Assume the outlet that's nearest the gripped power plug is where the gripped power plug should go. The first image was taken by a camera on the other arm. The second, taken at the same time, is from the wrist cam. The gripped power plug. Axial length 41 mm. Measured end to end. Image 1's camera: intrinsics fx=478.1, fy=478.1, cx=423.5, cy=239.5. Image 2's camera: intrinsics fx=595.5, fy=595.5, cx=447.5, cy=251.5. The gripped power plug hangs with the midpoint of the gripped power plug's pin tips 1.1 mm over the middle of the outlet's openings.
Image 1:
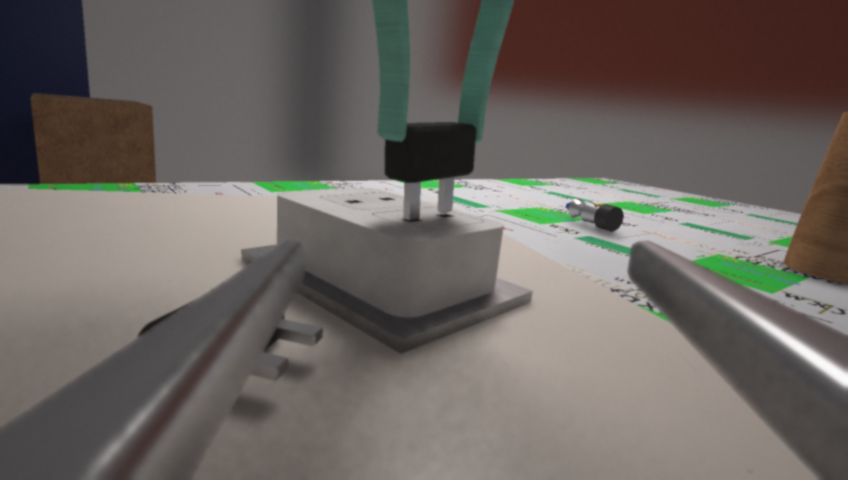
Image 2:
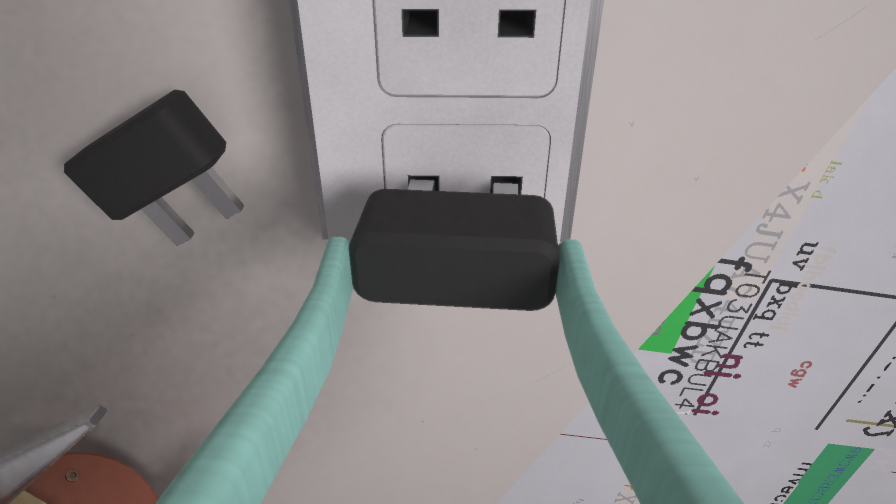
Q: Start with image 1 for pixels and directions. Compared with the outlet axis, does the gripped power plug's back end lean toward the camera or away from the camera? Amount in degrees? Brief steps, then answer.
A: If it were straight, the gripped power plug would be seen about 78° from end-on
It's seen about 75° from end-on
Its back end leans 78 - 75 = 3° toward the camera, so its leading end points away from the camera
=> 3° toward

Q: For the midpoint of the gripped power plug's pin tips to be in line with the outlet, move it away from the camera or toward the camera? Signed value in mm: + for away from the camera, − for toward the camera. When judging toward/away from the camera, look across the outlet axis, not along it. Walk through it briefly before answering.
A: Image 1: leading end at [428, 215], outlet at [429, 217]
Image 2: leading end at [463, 187], outlet at [465, 186]
Let g be the gap along the axis, d the offset away from image 1's camera, and s the offset to the right in image 1
s ≈ -0.3 mm
In image 1 it looks 1.0 mm out along the axis: 0.98 g + 0.21 d = 1.0
In image 2 it looks -0.3 mm across the axis (right is positive): 0.76 d + 0.65 s = -0.3
Solving: g = 1.1 mm, d = -0.1 mm
=> 0.1

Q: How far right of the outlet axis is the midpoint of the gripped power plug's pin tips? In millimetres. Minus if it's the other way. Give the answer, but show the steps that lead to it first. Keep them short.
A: Leading end at [428, 215], outlet at [429, 217]
Gap along the axis ≈ 1.1 mm
Pushed straight in, it lands at [428, 217]
Its miss has a component of 0.6 px left
Scale that way ≈ 2.19 px/mm
Offset = 0.6 / 2.19 = 0.3 mm
=> -0.3
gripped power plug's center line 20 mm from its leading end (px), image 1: [430, 171]
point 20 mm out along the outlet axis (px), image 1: [433, 174]
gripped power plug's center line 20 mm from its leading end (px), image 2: [458, 226]
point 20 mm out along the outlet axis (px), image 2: [465, 225]
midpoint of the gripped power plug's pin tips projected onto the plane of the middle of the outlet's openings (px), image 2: [463, 185]

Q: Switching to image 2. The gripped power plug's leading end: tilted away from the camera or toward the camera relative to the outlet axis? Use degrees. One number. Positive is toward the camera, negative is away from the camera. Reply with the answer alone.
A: 0

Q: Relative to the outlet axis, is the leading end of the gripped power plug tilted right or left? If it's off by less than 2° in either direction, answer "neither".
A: right
